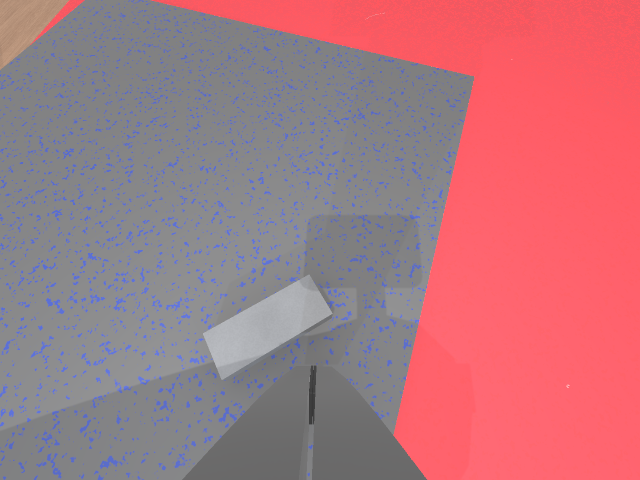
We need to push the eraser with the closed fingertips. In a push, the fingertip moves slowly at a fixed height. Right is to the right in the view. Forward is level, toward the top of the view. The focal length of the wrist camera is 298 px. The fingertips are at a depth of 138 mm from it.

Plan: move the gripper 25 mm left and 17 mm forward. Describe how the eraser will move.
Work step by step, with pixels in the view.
The push goes from (313, 378) to (262, 339).
In the view, it goes mostly left.
The center of mass is at (270, 325).
The push's line passes below the center of mass.
Pushing left, below the center of mass, turns it clockwise.
Answer: It slides, and turns clockwise by about 30° (seen from above).

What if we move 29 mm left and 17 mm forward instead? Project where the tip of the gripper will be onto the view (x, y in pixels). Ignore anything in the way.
(253, 339)

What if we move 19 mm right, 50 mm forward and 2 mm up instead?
(349, 273)

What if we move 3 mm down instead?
(313, 378)
